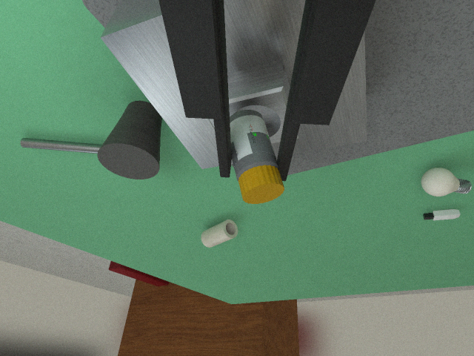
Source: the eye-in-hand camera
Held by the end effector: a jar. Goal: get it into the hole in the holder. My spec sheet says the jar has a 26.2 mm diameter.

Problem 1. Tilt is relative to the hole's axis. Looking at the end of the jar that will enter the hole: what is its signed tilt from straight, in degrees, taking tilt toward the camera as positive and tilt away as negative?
4.1°
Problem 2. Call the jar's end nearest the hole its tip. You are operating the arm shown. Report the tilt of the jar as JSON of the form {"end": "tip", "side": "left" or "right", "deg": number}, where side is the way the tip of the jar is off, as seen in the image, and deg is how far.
{"end": "tip", "side": "left", "deg": 15.2}
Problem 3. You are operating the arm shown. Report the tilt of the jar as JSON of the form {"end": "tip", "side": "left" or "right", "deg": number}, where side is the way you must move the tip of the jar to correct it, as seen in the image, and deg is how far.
{"end": "tip", "side": "right", "deg": 15.2}
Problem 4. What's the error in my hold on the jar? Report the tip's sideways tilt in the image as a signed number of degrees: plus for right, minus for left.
-15.2°
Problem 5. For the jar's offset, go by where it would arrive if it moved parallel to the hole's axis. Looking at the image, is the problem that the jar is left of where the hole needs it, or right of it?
It's left of it.
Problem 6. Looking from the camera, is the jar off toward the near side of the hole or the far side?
Near side
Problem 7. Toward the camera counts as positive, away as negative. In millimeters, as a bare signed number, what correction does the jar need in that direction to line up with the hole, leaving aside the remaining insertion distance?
-8
